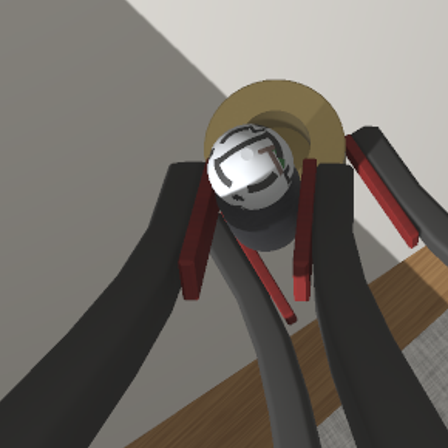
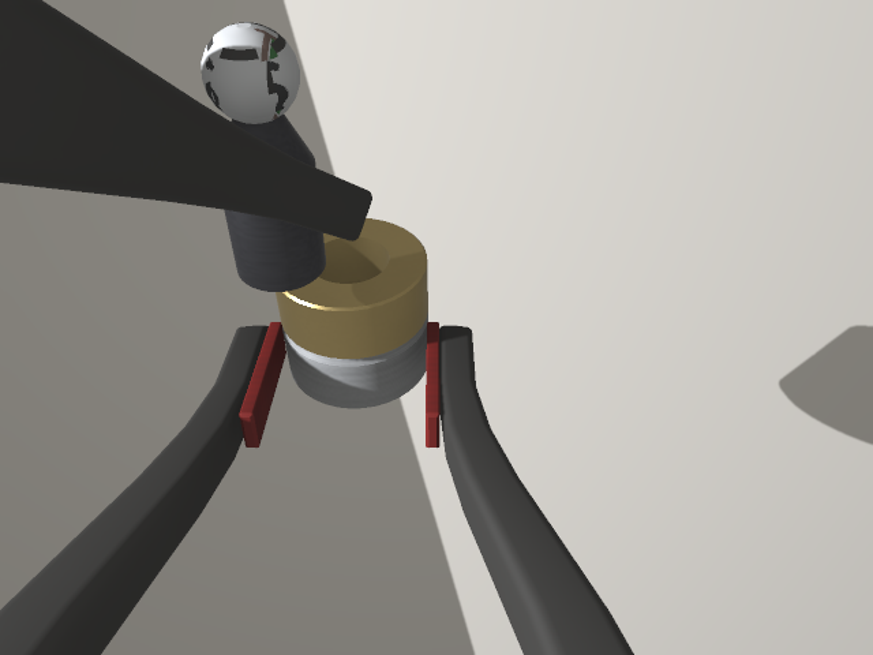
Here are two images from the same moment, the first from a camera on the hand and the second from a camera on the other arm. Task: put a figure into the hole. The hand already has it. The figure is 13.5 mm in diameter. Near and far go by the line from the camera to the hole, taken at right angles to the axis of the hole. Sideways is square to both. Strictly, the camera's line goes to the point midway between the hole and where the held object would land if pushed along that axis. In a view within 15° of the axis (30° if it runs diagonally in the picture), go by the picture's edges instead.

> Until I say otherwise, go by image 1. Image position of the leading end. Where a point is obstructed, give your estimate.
(266, 214)
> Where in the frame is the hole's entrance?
(274, 144)
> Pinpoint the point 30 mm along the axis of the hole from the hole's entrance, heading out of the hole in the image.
(257, 86)
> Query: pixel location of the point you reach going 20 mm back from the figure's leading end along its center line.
(257, 185)
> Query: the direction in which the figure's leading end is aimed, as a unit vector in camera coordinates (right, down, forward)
[-0.03, 0.29, 0.96]
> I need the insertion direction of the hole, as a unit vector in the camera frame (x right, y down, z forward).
[0.00, 0.29, 0.96]
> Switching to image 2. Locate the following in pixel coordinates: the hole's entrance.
(349, 259)
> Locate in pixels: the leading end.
(282, 266)
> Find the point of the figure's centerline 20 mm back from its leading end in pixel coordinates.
(263, 149)
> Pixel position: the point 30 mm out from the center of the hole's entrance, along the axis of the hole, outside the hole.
(332, 95)
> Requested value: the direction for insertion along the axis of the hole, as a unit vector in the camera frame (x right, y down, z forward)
[0.01, 0.75, 0.66]
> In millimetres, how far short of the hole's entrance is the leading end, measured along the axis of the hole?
8.3 mm
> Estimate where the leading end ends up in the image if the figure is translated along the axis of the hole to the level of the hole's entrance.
(289, 307)
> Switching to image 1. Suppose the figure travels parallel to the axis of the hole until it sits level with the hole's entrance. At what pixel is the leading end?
(271, 224)
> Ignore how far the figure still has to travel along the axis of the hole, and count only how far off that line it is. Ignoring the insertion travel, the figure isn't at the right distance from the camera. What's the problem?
It's too close to the camera.
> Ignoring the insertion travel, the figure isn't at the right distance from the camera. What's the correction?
Move it farther from the camera.
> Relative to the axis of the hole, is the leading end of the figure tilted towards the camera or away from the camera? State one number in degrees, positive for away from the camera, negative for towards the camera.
+1
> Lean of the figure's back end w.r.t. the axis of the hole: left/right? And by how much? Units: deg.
1° right
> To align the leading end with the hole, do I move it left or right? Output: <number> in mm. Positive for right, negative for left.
+5.6
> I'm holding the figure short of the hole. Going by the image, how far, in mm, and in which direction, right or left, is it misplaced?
5.6 mm, left
